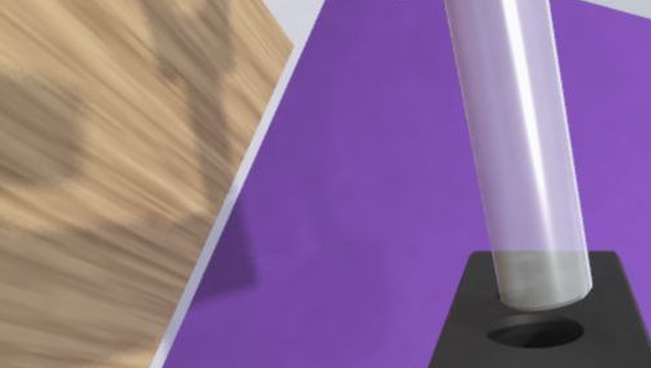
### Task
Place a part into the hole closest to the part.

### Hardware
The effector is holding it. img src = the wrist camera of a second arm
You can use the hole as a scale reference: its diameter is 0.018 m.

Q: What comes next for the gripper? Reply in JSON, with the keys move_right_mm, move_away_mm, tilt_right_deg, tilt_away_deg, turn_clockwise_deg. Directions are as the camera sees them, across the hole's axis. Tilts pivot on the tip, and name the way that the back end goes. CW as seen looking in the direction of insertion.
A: {"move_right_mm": -2.3, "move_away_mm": -5.3, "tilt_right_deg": 9, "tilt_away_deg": 0, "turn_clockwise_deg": 0}
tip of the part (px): (547, 296)
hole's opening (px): (534, 330)
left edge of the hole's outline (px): (484, 330)
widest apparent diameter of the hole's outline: 99 px
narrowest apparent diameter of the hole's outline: 34 px
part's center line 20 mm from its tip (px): (529, 190)
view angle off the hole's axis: 70°
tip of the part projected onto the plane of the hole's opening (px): (547, 320)
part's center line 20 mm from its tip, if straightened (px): (547, 189)
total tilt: 9°
